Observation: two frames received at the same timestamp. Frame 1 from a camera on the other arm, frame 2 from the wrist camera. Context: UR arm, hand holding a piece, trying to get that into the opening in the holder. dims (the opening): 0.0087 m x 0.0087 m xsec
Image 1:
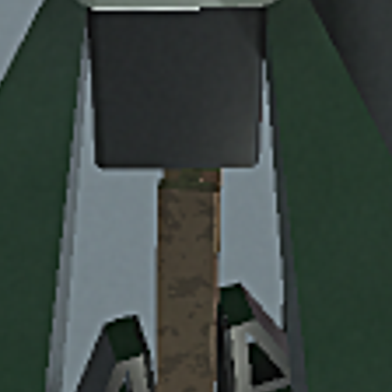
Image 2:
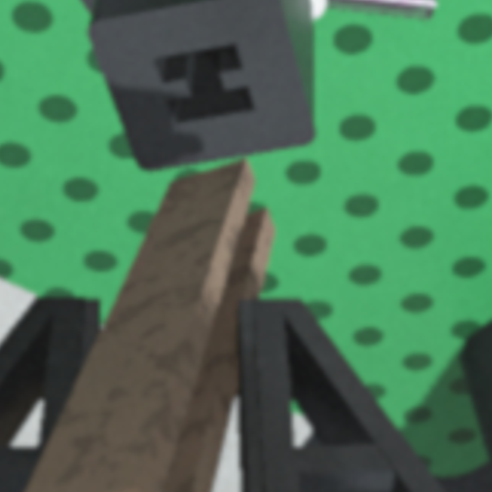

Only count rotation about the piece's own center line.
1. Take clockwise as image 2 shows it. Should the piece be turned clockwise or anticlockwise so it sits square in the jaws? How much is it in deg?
Clockwise, 23°
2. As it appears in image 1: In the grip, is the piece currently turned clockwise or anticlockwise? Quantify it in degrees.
Clockwise, 23°
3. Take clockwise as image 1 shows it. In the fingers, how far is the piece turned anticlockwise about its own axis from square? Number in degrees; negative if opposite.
-23
